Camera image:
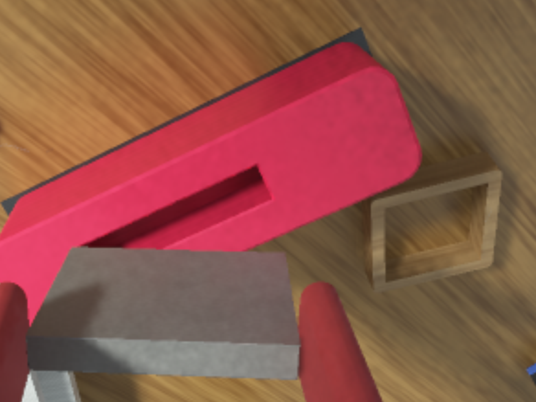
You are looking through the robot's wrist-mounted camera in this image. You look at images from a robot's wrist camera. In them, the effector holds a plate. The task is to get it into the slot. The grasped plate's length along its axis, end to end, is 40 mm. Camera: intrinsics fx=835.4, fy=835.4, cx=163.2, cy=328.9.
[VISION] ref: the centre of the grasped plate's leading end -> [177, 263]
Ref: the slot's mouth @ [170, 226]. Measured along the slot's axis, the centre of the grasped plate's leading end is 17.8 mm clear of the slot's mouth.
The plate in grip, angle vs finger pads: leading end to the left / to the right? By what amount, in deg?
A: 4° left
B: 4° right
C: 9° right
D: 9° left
B

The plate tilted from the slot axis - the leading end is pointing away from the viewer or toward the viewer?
away

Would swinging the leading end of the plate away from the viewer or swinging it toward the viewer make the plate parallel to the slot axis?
toward

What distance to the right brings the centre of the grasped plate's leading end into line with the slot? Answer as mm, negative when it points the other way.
-1.5

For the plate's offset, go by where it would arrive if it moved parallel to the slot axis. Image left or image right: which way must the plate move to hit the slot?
Image left

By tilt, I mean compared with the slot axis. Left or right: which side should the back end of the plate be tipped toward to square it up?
Right

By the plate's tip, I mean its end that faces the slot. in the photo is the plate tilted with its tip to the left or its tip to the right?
right

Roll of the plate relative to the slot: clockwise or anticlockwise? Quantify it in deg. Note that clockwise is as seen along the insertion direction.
26° clockwise

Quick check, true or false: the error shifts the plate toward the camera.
False

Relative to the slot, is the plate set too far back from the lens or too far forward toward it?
Too far back from the lens, 0.9 mm.
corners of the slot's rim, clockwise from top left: [72, 251], [257, 165], [272, 199], [90, 282]
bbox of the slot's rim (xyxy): [72, 165, 272, 282]
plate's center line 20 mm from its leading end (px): [170, 305]
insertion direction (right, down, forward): [0.02, -0.46, 0.89]
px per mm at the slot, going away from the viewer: 4.5
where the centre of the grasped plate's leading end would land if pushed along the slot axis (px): [177, 230]
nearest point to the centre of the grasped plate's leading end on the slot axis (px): [169, 259]
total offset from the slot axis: 1.8 mm
